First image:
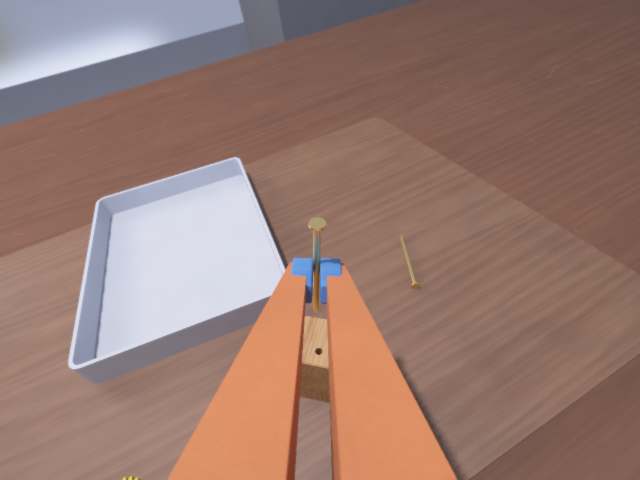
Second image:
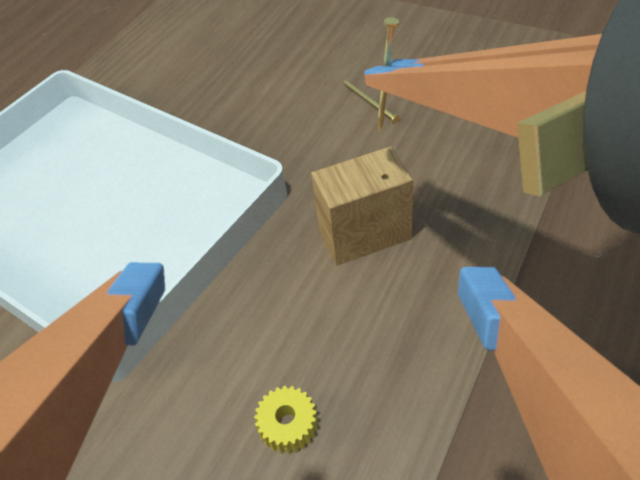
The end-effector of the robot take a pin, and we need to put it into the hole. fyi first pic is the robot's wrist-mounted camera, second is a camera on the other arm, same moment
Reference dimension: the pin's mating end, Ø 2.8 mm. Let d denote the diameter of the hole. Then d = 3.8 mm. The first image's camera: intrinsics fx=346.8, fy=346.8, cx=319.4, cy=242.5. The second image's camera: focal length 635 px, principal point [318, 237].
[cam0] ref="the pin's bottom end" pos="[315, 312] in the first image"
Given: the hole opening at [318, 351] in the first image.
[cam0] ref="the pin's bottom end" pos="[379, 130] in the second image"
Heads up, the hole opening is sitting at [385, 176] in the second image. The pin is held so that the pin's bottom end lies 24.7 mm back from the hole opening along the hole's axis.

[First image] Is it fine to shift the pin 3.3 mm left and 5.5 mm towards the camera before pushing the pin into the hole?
No. Swing the pin's tail end 8° left, pivoting on its bottom. Then make that move, and slide it straight in.
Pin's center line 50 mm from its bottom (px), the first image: [317, 231]
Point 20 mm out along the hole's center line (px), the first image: [313, 330]
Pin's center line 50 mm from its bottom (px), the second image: [390, 30]
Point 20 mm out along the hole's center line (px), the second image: [384, 146]
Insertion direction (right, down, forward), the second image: [0.09, 0.62, 0.78]
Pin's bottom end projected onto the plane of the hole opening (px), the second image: [380, 168]
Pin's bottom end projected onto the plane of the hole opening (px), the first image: [322, 339]

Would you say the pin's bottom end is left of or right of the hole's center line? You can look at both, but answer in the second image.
Left
